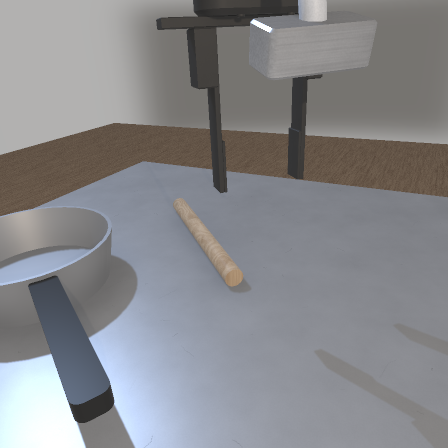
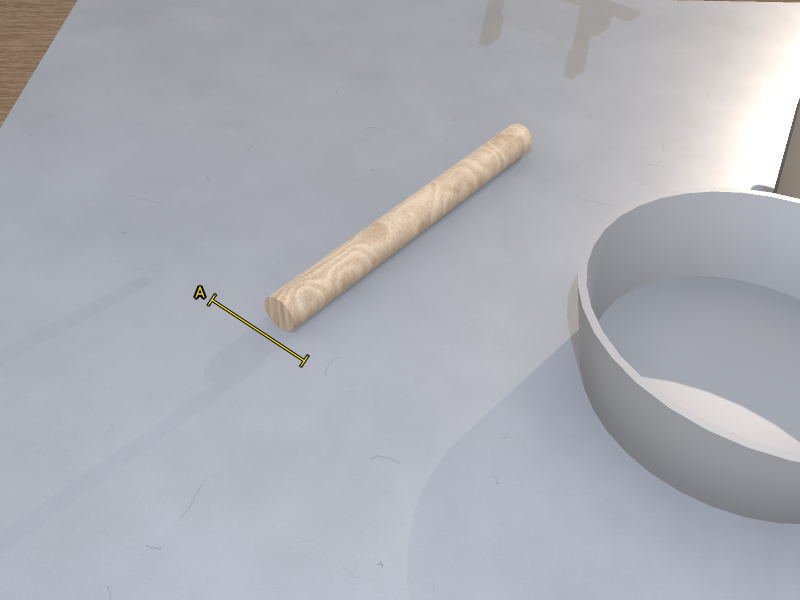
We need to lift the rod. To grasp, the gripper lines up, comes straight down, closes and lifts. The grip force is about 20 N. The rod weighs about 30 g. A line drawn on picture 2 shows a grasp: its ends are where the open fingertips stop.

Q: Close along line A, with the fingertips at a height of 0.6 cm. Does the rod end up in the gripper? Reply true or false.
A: false
